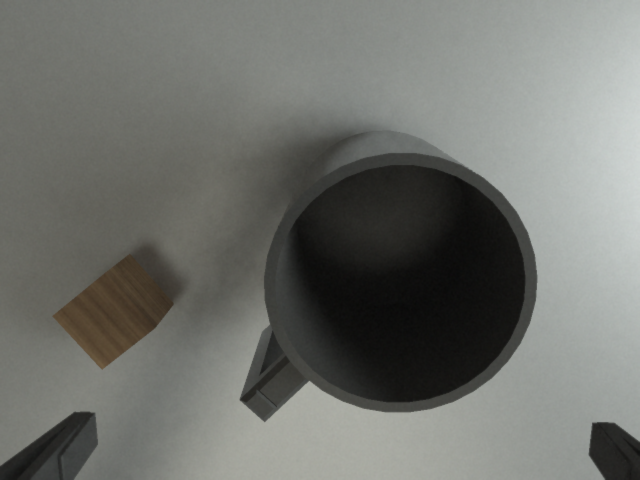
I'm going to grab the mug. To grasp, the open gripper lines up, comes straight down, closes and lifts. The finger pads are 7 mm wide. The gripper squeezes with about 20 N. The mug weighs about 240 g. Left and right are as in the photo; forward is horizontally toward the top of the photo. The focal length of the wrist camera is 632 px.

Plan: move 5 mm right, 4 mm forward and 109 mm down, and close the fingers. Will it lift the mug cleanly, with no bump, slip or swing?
No.

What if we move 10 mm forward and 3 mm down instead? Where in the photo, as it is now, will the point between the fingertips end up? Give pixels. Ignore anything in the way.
(340, 381)

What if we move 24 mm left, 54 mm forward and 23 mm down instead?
(229, 148)

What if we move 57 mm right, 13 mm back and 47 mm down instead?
(552, 387)

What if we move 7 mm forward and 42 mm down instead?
(341, 322)

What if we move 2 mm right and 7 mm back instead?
(348, 464)
